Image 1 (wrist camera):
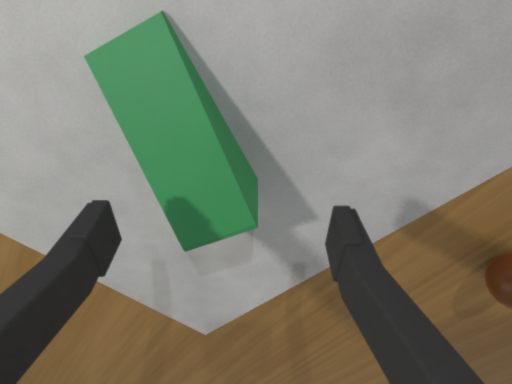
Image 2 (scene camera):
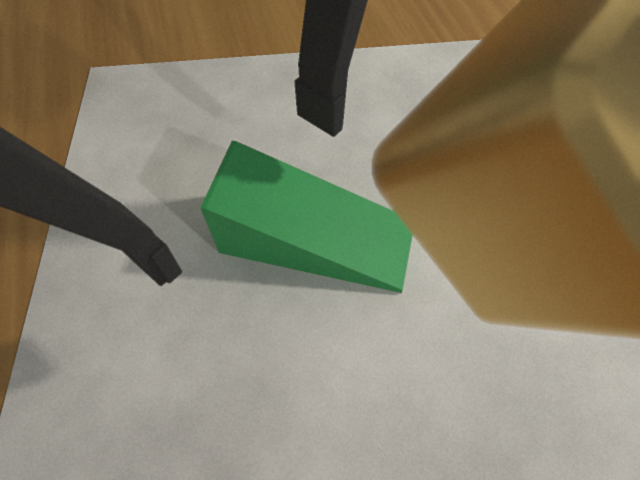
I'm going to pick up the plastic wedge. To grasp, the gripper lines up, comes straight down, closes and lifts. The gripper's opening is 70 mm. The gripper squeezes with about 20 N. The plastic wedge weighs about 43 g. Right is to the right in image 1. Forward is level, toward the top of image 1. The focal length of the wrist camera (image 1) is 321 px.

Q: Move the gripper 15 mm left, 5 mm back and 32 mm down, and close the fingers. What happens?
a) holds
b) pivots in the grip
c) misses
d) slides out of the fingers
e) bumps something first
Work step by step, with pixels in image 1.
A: Open fingertips: (110, 176) and (276, 180)
Their height above the table: 13 mm
Way in: clear.
The fingers overlap it by 19 mm from their tips.
Width at the pads: 43 mm
Once gripped, the pads press on it about 5° from head-on.
Weight: about 43 g
Center of mass: (192, 158), 11 mm horizontally from the middle of where it's gripped
The pads can hold that.
Answer: a
